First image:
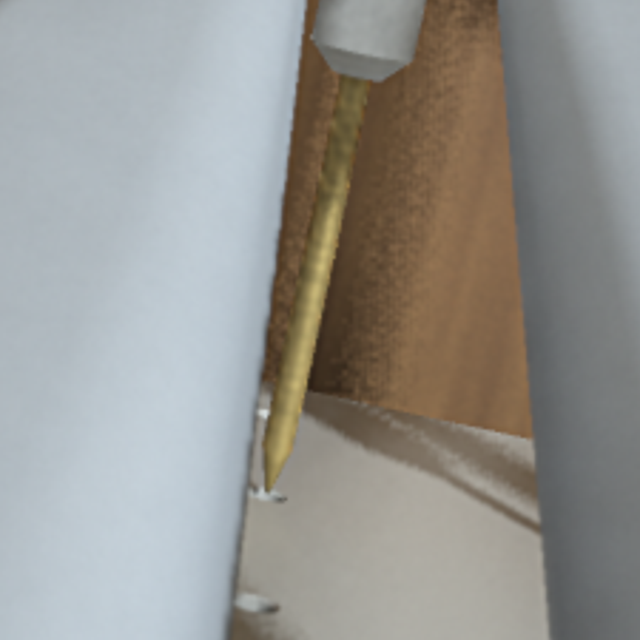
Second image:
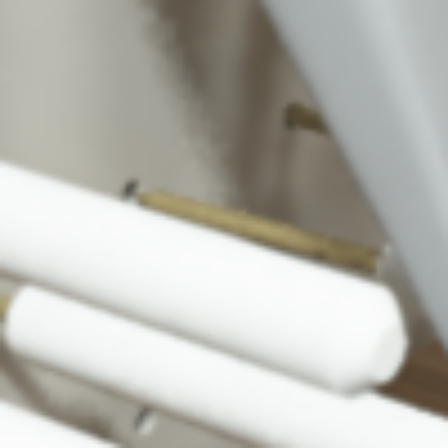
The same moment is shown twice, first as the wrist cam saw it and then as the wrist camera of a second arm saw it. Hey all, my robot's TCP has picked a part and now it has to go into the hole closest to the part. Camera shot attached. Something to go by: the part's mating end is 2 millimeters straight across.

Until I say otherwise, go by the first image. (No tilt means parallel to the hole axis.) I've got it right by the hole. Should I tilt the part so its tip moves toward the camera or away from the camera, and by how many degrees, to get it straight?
Tip toward the camera, 2.2°
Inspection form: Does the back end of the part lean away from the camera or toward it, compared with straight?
The back end leans 2.2° toward the camera.
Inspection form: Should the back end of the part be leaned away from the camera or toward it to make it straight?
The back end should be leaned 2.2° away from the camera.
